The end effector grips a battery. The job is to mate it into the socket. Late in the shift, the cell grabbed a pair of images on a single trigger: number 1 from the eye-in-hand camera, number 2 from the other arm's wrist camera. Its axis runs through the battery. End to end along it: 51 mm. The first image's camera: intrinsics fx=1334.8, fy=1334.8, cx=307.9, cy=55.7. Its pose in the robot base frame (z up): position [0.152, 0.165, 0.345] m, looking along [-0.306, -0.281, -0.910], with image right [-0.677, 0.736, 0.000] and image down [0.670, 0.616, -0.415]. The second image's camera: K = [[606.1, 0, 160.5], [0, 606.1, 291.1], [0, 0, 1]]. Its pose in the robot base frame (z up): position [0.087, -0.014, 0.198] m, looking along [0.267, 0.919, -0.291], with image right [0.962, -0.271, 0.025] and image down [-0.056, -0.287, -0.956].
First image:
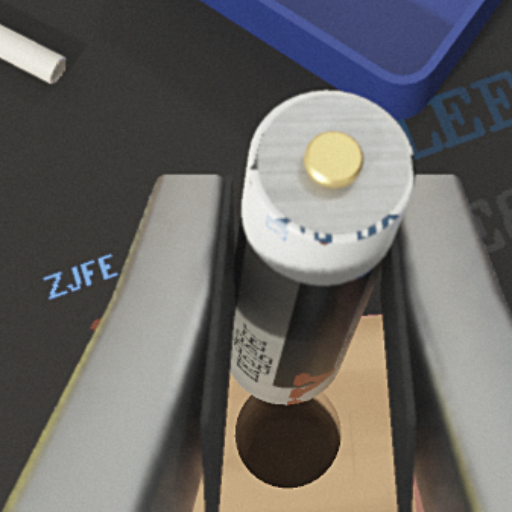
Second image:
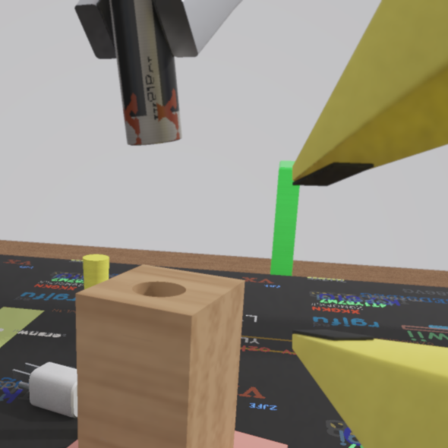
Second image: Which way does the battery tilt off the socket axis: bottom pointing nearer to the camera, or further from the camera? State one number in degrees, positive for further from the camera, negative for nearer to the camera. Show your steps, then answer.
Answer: Bottom at (154, 142)
30 mm back along its center line: (140, 14)
If it were straight, that would be at (157, 14)
The difference has a component of 0.5 px nearer to the camera
At about 0.61 px/mm, that's 0.5 / 0.61 = 0.8 mm
Its back end leans asin(0.8 / 30) = 2° that way, so its bottom points further from the camera
=> 2
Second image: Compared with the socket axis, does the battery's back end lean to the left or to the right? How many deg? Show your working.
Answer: Bottom at (154, 142)
30 mm back along its center line: (140, 14)
If it were straight, that would be at (157, 14)
The difference has a component of 16.6 px to the left
At about 4.15 px/mm, that's 16.6 / 4.15 = 4.0 mm
Its back end leans asin(4.0 / 30) = 8° that way, so its bottom points to the right
=> left, 8 deg
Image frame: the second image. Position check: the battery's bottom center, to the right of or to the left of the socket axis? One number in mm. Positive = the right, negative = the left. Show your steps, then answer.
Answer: Bottom at (154, 142), socket at (159, 289)
Gap along the axis ≈ 40.2 mm
Pushed straight in, it lands at (151, 292)
Its miss has a component of 7.4 px to the left
Scale that way ≈ 3.6 px/mm
Offset = 7.4 / 3.6 = 2.1 mm
=> -2.1
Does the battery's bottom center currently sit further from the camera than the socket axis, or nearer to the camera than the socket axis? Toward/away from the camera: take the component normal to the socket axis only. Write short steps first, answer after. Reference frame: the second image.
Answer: Bottom at (154, 142), socket at (159, 289)
Gap along the axis ≈ 40.2 mm
Pushed straight in, it lands at (151, 292)
Its miss has a component of 3.4 px nearer to the camera
Scale that way ≈ 1.04 px/mm
Offset = 3.4 / 1.04 = 3.3 mm
=> nearer
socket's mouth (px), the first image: (288, 432)
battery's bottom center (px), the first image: (283, 344)
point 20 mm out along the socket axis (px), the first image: (286, 408)
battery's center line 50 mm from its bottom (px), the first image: (333, 162)
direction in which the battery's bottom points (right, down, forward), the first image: [-0.10, 0.50, 0.86]
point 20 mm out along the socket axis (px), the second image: (160, 218)
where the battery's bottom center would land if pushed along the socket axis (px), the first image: (288, 405)
